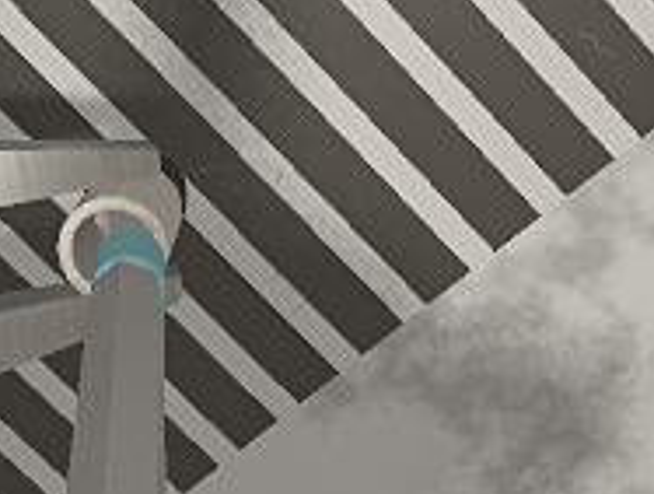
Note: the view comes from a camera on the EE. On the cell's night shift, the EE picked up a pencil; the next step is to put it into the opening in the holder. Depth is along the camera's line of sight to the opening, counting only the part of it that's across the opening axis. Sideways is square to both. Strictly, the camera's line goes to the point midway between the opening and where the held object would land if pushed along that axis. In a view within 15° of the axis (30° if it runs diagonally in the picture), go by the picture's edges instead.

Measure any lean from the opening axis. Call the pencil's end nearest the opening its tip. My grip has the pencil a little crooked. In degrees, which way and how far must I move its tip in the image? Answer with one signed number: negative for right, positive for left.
-7°
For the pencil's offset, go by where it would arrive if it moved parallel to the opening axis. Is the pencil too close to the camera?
Yes.
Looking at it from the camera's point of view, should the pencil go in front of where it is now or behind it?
behind
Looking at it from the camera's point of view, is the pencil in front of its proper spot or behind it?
front
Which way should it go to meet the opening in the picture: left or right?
Left
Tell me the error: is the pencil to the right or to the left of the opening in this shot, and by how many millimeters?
To the right, 2.8 millimeters
